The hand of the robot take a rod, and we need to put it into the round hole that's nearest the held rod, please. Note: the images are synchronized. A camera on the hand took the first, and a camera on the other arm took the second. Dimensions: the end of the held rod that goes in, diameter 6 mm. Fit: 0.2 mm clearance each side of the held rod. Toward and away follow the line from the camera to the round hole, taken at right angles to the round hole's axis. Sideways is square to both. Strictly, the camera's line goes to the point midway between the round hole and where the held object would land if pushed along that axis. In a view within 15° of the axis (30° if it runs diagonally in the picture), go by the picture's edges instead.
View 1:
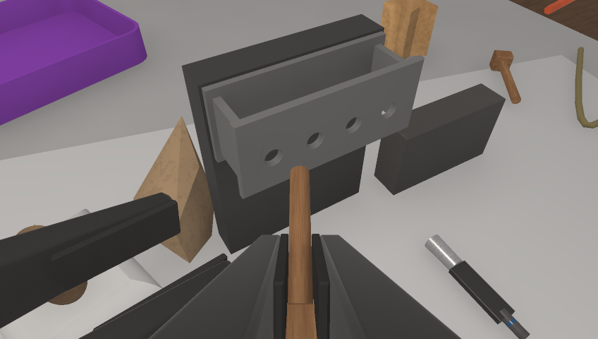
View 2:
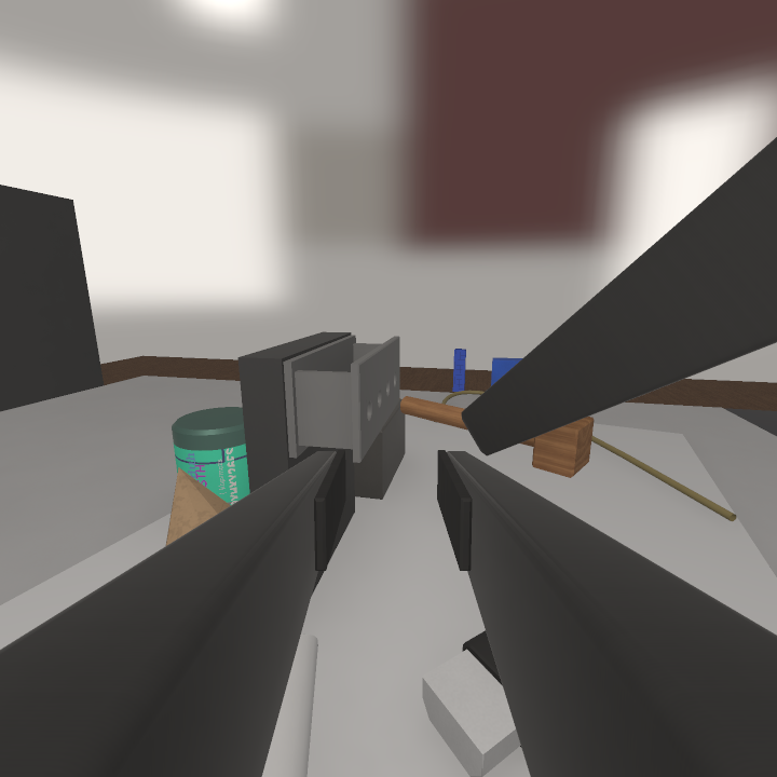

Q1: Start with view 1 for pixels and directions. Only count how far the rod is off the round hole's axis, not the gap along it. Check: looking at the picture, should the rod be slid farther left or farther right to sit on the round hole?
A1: Farther left

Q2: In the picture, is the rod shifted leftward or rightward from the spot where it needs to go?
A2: It's shifted rightward.

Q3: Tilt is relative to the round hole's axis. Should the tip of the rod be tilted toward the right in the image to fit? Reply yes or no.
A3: no
